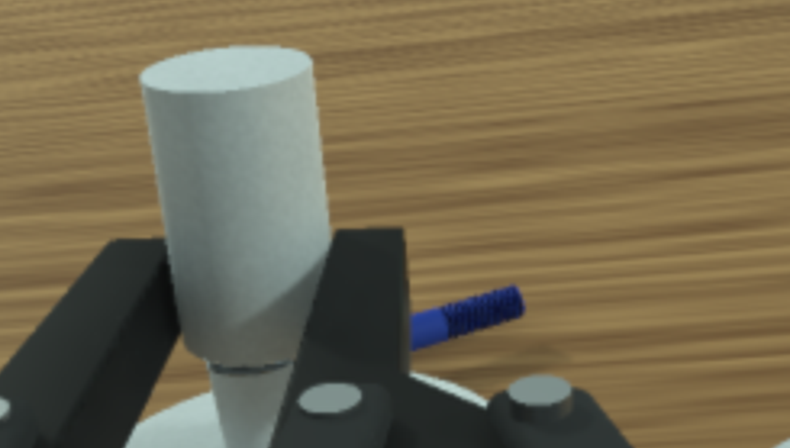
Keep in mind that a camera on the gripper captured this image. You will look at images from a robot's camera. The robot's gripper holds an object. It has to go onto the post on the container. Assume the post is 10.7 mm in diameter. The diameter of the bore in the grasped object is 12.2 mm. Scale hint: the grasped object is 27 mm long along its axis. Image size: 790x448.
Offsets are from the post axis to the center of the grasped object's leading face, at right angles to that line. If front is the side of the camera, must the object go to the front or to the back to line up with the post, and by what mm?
To the back, 1.5 mm.
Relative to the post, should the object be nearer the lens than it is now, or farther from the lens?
Farther
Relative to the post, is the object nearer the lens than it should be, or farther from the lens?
Nearer
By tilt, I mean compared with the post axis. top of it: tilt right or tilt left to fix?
left
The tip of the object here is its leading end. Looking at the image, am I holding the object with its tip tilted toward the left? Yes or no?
Yes
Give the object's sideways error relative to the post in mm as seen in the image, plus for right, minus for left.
+0.8 mm
